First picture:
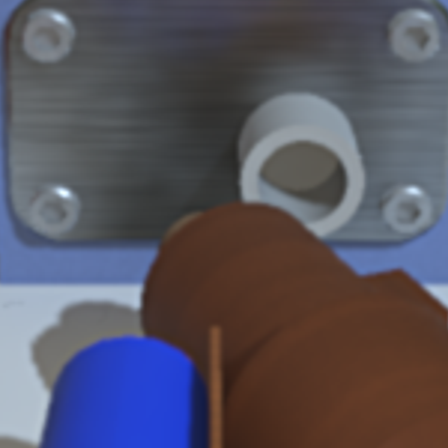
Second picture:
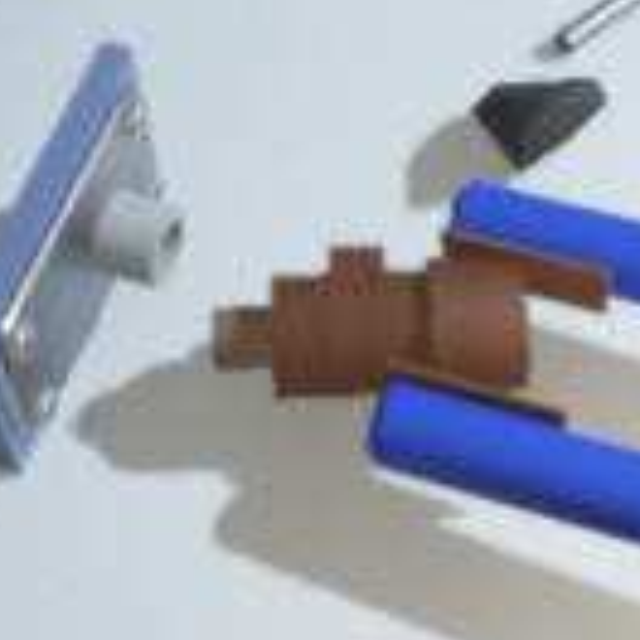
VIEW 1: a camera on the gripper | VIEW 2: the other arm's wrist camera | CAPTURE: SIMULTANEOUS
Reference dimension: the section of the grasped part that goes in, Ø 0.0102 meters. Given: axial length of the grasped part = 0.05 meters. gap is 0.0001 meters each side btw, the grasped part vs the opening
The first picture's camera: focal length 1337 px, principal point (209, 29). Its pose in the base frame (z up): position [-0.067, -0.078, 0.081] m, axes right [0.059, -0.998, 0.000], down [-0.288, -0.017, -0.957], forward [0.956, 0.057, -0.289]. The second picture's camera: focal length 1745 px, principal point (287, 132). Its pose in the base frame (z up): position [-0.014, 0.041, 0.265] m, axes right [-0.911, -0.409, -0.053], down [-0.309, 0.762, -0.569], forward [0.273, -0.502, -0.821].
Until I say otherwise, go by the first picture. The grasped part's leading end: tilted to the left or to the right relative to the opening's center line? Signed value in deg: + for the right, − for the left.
-21.4
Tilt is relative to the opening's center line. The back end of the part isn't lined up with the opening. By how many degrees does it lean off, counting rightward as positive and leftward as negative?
+21.4°
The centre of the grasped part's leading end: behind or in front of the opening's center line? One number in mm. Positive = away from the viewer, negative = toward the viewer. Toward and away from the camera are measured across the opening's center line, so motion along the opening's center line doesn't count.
2
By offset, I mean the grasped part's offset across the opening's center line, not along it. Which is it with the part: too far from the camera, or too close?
Too far from the camera, 2 mm.
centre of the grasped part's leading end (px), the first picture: (198, 254)
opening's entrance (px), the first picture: (302, 182)
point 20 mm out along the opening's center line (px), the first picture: (315, 262)
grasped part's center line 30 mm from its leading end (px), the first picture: (323, 396)
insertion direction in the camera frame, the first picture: [0.00, -0.29, 0.96]
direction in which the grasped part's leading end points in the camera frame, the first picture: [-0.37, -0.26, 0.89]
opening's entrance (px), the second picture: (169, 248)
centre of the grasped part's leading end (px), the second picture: (213, 339)
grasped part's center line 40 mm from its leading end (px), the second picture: (463, 329)
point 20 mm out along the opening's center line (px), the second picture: (282, 282)
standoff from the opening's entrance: 12 mm
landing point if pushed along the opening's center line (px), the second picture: (142, 316)
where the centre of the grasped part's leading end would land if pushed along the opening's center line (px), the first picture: (199, 205)
